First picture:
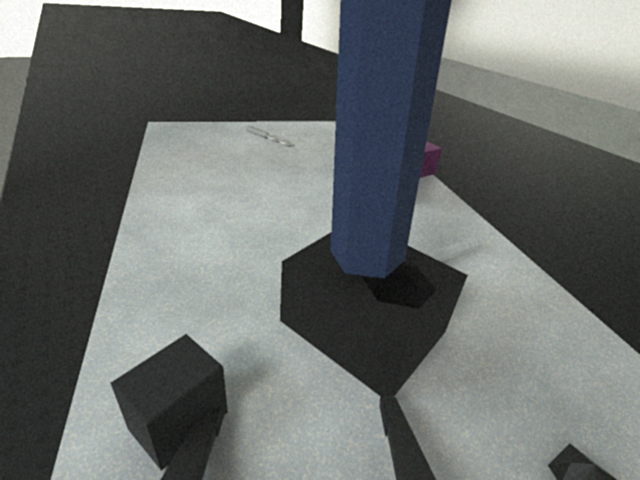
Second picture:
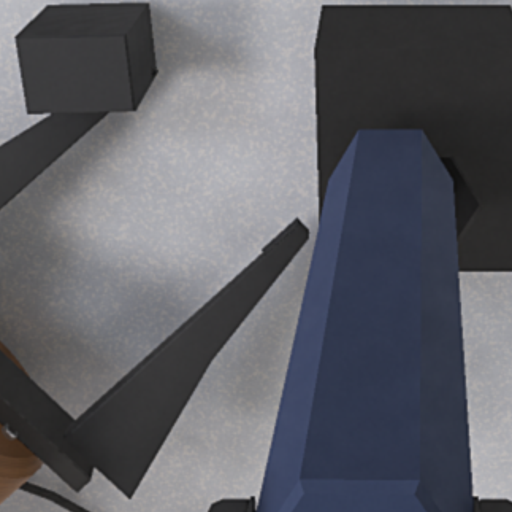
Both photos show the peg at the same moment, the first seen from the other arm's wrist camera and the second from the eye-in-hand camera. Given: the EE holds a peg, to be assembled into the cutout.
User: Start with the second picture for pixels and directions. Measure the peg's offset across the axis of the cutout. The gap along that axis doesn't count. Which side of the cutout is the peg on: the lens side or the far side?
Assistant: the lens side
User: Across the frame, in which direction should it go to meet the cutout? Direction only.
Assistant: right
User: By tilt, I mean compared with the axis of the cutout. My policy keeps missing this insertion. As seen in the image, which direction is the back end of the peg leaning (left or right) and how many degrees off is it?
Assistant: Left, 2 degrees
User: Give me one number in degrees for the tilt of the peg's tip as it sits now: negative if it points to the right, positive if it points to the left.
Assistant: -2°
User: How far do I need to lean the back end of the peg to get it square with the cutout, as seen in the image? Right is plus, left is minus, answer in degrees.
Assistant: 2°
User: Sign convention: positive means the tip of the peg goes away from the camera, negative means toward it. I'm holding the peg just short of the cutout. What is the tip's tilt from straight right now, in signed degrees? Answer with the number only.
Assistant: 3
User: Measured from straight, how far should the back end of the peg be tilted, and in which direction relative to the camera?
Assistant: 3°, away from the camera
